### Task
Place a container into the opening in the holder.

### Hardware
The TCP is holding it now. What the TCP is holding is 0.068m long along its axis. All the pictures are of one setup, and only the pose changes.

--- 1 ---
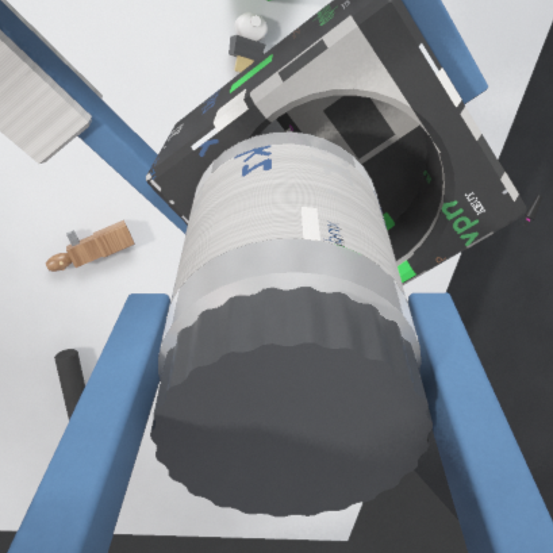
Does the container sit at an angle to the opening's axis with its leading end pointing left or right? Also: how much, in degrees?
left, 1.0°
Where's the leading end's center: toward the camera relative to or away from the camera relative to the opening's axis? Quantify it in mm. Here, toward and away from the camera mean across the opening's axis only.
away, 1.2 mm
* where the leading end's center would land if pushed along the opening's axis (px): (285, 209)
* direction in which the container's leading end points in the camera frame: [-0.03, -0.58, 0.82]

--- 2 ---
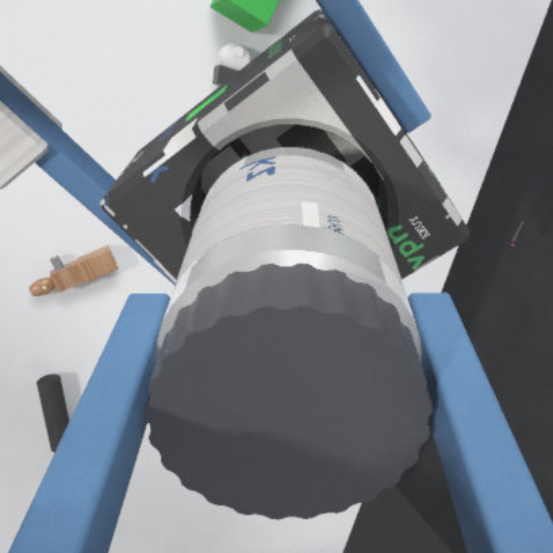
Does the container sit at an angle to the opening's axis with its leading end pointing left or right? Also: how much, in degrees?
0.0°
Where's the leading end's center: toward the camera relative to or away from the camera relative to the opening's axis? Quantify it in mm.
0.0 mm
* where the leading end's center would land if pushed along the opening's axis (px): (290, 225)
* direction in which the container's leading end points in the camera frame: [-0.01, -0.46, 0.89]
